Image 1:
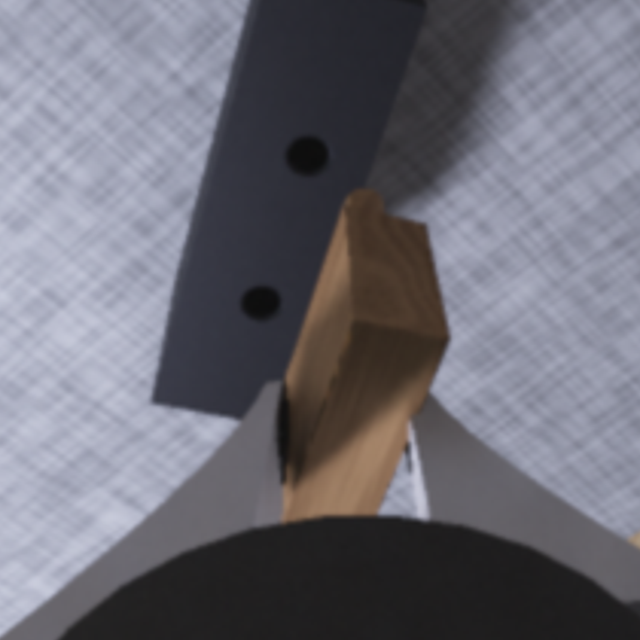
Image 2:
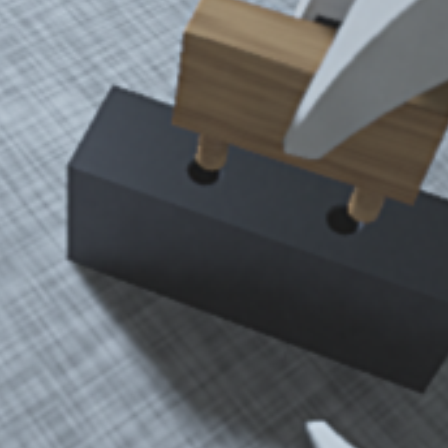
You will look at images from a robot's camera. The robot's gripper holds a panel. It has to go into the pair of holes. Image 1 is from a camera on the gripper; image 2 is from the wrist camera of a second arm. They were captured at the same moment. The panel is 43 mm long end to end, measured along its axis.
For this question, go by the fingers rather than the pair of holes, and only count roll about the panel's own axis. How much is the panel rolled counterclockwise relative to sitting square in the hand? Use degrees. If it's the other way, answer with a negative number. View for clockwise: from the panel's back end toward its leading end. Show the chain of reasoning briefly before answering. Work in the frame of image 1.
Across its leading end, its midline runs from (318, 280) to (353, 287)
Square in the fingers, that would run from (318, 285) to (353, 282)
So it's rolled about 21° clockwise
=> -21
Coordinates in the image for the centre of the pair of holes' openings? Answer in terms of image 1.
(284, 232)
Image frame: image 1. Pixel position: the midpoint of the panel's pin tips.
(336, 284)
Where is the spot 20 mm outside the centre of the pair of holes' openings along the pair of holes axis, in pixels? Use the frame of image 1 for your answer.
(283, 297)
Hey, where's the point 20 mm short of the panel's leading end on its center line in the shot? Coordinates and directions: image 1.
(340, 361)
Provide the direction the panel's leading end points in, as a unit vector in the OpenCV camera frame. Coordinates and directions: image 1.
[-0.05, -0.44, 0.90]
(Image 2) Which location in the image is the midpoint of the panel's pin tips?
(286, 185)
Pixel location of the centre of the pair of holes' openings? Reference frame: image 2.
(273, 195)
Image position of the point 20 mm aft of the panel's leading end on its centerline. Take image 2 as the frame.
(302, 127)
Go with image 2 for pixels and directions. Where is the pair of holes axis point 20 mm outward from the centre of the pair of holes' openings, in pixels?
(288, 143)
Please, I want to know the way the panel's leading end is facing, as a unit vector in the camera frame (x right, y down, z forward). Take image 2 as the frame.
[-0.06, 0.61, 0.79]
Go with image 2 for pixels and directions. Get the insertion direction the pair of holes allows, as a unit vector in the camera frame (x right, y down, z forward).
[-0.06, 0.61, 0.79]
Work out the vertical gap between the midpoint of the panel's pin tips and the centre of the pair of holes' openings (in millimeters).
16.8
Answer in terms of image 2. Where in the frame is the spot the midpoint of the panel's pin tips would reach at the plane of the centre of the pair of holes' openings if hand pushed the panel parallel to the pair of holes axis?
(273, 228)
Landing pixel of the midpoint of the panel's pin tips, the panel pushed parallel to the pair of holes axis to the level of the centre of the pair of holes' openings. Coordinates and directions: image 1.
(333, 230)
